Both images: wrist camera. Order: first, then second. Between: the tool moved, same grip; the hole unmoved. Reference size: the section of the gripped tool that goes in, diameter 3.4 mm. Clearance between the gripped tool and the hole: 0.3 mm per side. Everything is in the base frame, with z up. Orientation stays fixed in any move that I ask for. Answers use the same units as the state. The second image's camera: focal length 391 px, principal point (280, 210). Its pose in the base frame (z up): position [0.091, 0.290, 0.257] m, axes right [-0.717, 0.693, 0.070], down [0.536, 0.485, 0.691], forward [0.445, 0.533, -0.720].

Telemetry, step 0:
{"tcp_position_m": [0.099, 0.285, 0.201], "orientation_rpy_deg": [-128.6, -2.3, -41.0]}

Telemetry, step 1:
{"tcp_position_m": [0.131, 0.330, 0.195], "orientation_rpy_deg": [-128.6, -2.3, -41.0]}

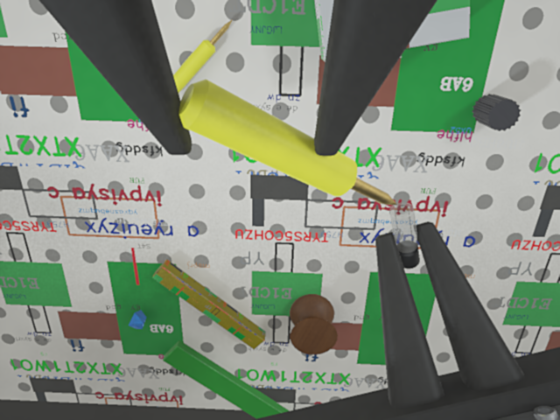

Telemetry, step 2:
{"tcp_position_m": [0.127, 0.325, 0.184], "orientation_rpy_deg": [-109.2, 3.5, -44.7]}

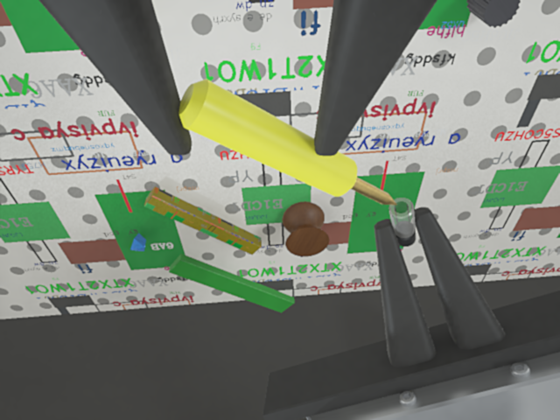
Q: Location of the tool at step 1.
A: [0.131, 0.330, 0.195]
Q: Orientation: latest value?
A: [-109.2, 3.5, -44.7]
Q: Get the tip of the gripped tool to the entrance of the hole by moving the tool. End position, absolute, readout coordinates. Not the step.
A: [0.127, 0.328, 0.184]
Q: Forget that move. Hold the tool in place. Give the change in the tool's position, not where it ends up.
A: [0.000, 0.000, 0.000]
